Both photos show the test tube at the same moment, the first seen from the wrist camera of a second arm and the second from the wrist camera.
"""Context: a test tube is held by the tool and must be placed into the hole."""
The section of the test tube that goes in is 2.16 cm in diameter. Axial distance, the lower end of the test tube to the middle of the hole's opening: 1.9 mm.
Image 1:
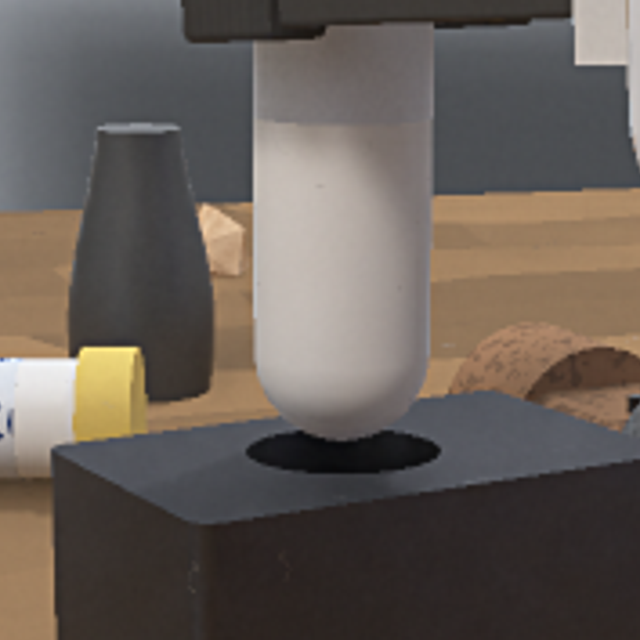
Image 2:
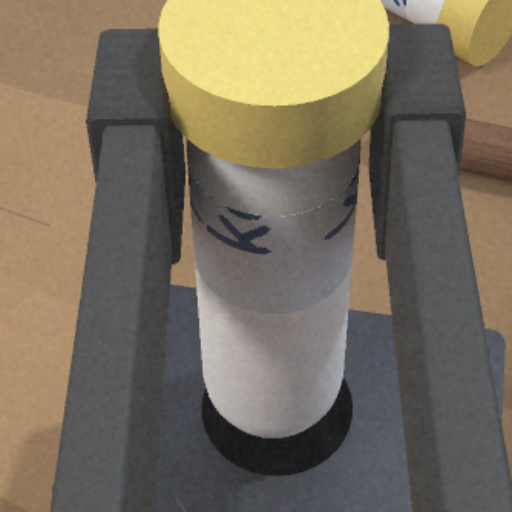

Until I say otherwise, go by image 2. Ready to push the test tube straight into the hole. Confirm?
Yes. It's lined up and straight, so slide it straight in.
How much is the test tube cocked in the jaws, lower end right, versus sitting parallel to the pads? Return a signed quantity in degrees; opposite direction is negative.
-1
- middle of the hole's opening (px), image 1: (343,450)
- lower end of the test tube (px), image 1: (341,436)
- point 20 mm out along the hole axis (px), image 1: (343,291)
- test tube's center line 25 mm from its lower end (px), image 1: (342,236)
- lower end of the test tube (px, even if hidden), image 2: (273,401)
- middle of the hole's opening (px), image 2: (277,406)
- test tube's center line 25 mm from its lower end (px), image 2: (273,310)
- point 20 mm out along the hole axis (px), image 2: (276,335)
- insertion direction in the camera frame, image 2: [0.00, 0.71, 0.71]
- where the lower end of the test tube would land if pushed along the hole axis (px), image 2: (273,408)
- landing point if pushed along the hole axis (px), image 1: (341,451)
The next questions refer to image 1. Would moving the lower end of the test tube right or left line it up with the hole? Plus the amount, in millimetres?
0.2 mm right
